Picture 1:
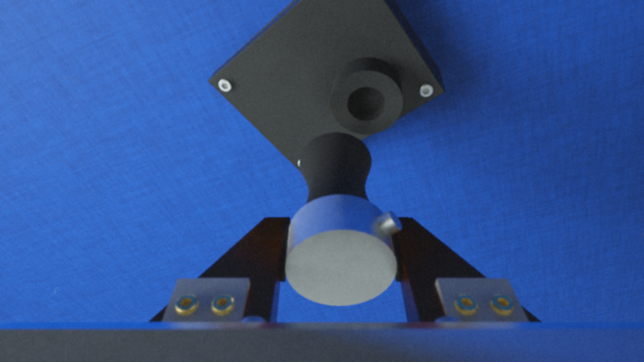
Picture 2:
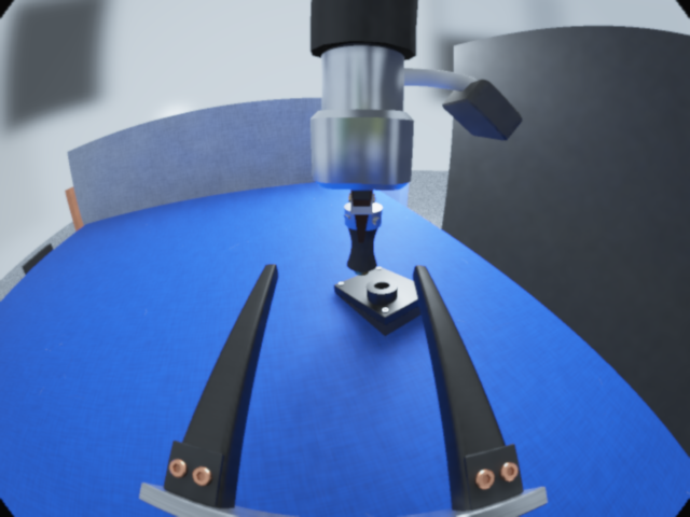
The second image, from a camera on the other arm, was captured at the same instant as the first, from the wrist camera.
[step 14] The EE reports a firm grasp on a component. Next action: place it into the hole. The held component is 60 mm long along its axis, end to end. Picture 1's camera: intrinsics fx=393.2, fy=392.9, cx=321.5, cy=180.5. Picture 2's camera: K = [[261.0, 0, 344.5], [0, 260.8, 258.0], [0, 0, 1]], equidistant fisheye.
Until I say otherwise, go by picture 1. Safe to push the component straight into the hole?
Not yet. Swing the component's rear end 6 degrees to the left and 5 degrees away from the viewer, pivoting on its tip. Move the component 10.0 mm to the right and 17.5 mm toward the viewer. Then guide it straight in.
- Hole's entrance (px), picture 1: (366, 104)
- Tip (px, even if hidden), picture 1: (334, 152)
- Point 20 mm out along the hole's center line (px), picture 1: (364, 134)
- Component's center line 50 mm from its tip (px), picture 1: (339, 245)
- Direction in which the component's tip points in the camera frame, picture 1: [0.00, -0.58, 0.81]
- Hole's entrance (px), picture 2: (381, 285)
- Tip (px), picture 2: (361, 272)
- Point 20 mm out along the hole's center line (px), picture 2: (381, 264)
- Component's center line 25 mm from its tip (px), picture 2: (362, 246)
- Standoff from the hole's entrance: 8.5 mm
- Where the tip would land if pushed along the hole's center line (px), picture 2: (362, 280)
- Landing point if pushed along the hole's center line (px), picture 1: (336, 140)
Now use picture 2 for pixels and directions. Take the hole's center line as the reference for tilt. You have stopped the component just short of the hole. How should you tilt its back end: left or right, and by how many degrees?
Left, 5°
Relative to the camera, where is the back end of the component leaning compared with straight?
Toward the camera
